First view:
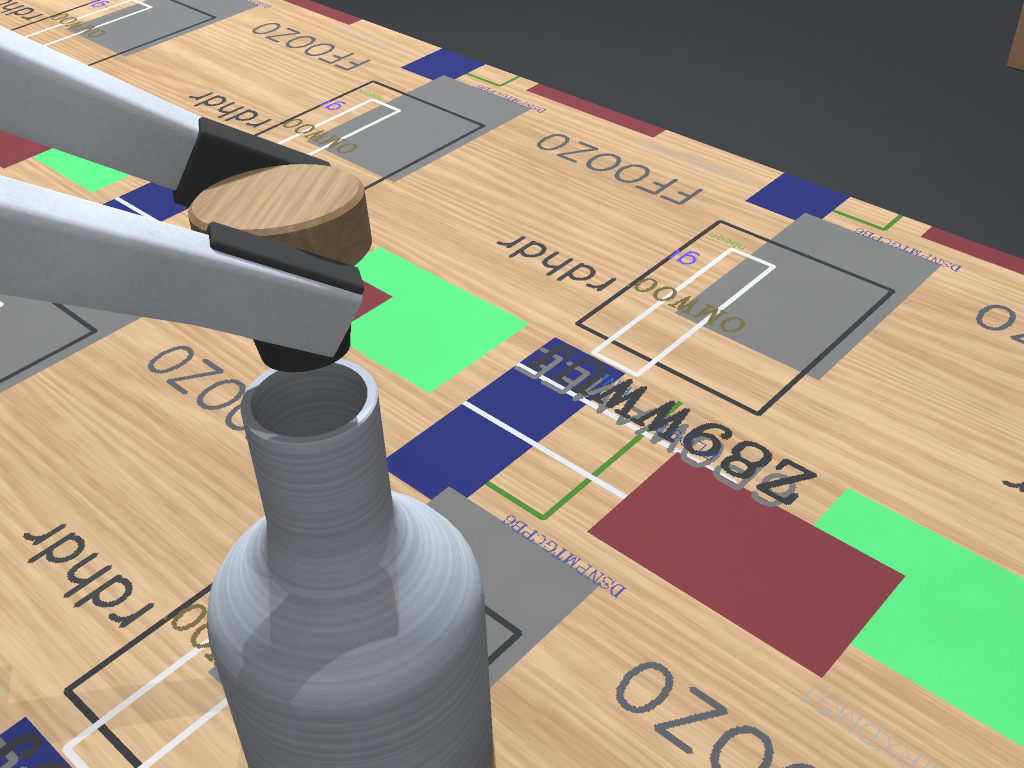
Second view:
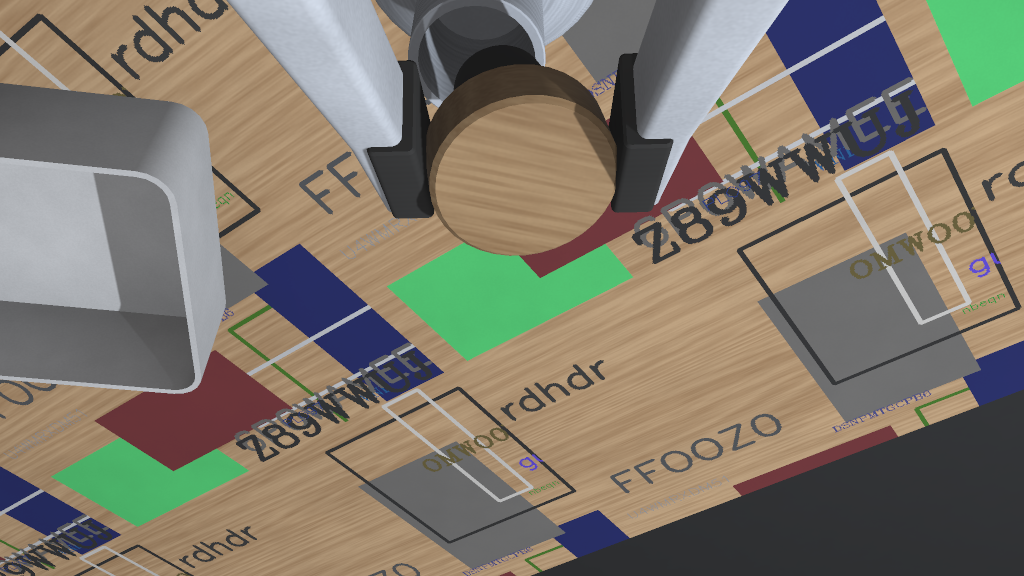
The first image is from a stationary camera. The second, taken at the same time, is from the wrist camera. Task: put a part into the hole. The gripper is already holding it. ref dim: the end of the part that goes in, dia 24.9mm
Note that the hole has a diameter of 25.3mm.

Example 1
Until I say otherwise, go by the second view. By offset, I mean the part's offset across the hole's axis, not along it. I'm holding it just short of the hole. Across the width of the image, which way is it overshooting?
To the right.
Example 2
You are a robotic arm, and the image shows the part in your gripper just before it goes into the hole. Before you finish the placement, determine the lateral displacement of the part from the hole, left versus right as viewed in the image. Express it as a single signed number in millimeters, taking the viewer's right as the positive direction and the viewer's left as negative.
+5 mm
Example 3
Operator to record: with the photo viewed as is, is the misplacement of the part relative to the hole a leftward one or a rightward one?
Rightward
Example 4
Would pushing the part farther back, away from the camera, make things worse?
Yes
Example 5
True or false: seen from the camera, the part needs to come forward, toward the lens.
True
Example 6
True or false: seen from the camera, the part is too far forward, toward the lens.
False
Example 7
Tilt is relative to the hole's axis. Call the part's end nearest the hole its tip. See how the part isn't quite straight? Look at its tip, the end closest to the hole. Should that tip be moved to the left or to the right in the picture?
Right
